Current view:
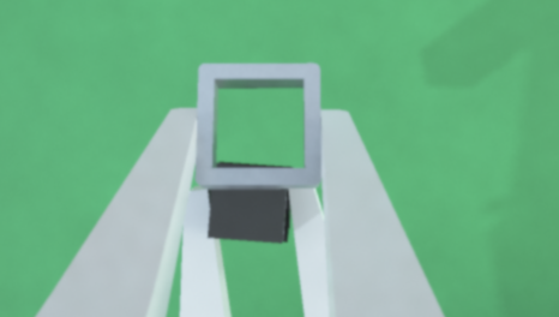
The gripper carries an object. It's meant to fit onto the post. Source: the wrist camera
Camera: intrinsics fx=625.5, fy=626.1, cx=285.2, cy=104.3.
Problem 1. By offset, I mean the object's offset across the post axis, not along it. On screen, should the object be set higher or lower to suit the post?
lower
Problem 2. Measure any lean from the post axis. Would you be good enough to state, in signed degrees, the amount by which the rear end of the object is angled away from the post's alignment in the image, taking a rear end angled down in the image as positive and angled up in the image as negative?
-6°
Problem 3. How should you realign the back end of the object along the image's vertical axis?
Tilt it down
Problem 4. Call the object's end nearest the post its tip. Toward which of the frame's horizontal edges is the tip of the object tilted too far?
Toward the bottom edge
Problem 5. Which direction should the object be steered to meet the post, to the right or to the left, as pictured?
It should be steered to the left.
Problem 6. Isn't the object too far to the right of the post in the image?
Yes
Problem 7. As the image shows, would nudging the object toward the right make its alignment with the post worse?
Yes
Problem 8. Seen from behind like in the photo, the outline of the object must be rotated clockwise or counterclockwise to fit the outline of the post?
clockwise
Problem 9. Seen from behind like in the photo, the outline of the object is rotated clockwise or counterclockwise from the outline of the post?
counterclockwise
